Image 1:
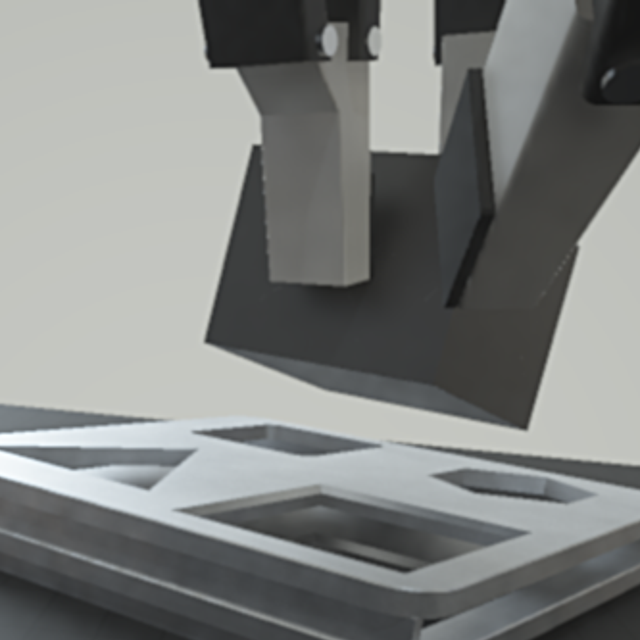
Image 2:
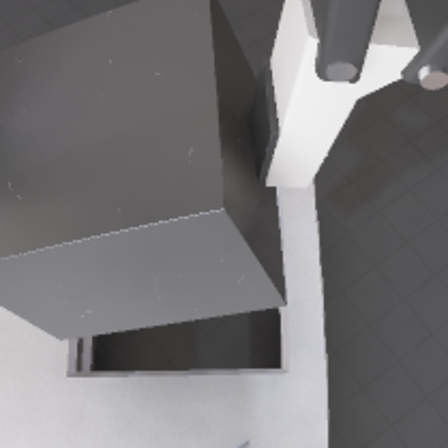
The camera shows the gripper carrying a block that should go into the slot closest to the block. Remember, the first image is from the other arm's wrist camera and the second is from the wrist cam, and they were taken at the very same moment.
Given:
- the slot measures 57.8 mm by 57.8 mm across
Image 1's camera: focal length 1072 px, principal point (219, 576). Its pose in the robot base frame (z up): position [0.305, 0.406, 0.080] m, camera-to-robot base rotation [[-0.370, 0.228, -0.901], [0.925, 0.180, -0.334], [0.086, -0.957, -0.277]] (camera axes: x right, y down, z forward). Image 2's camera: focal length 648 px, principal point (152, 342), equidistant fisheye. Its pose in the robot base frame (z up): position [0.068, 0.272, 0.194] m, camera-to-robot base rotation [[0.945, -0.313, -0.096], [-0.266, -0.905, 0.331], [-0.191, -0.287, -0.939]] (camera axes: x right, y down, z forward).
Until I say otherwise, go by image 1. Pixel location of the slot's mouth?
(355, 521)
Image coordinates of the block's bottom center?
(370, 388)
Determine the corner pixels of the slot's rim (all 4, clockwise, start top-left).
(182, 510), (322, 485), (522, 531), (401, 570)
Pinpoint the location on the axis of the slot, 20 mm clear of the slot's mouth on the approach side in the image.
(366, 436)
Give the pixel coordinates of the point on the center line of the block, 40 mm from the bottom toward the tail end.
(417, 210)
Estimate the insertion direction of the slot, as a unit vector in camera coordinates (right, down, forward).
[-0.09, 0.96, 0.28]
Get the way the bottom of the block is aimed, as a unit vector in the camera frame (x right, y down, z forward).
[-0.25, 0.96, 0.11]
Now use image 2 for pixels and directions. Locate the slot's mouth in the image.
(177, 270)
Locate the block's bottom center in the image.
(165, 217)
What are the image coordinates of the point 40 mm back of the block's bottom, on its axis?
(84, 124)
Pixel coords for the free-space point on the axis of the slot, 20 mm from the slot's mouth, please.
(165, 240)
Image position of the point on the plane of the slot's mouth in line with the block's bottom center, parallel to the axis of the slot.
(184, 267)
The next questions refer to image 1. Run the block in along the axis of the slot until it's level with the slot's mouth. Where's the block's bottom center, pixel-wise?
(353, 523)
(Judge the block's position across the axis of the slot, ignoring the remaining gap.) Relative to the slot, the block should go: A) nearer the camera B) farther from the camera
B
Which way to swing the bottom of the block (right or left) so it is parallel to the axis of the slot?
right
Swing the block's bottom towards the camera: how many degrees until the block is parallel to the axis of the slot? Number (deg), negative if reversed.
-11
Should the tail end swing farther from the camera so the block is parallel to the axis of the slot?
no
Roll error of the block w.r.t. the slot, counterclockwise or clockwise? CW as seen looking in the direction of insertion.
counterclockwise
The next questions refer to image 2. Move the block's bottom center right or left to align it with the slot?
left
